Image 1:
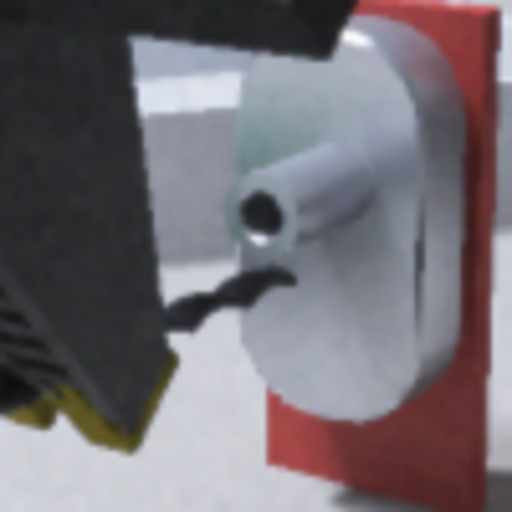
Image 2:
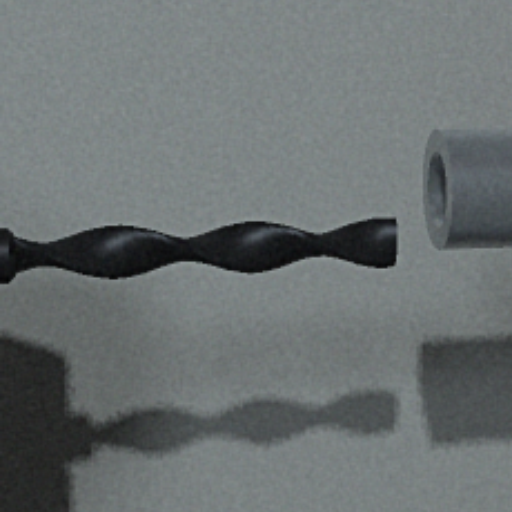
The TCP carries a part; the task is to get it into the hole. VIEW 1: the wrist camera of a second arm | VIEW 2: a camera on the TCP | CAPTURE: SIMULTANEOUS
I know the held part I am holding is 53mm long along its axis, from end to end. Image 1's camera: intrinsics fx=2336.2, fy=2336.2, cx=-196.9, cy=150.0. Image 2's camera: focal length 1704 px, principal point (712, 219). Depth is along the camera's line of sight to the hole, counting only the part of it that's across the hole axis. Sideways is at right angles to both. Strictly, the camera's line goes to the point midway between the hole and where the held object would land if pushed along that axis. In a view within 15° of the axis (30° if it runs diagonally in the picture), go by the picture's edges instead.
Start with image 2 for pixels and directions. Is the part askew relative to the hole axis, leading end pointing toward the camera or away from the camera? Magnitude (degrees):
away, 1 degree
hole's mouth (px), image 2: (437, 189)
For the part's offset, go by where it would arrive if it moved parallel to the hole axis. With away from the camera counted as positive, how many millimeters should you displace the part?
-5.5 mm
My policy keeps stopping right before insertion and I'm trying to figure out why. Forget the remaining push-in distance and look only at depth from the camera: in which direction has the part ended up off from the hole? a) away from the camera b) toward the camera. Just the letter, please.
a
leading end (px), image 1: (282, 275)
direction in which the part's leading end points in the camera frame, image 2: [0.91, -0.03, 0.42]
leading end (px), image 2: (394, 242)
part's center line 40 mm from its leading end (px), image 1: (61, 368)
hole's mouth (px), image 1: (260, 216)
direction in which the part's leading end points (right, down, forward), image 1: [0.68, -0.19, 0.71]
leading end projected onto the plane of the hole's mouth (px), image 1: (293, 270)
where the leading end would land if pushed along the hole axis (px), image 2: (422, 241)
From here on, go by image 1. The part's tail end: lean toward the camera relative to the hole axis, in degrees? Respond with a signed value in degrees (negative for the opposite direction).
1
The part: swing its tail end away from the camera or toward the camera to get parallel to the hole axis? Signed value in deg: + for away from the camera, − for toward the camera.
1
